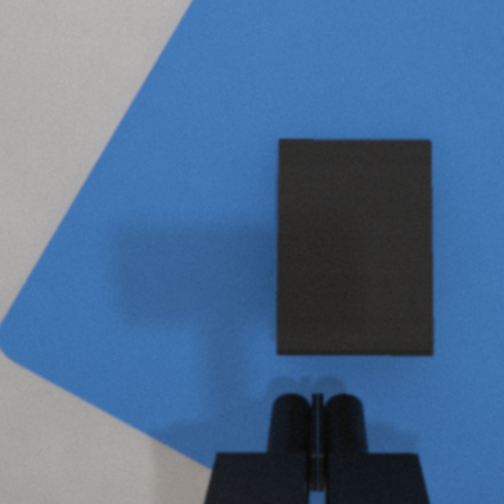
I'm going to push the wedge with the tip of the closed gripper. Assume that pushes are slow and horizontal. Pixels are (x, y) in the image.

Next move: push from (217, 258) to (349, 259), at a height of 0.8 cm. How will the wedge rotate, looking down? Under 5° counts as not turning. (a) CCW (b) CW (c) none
c
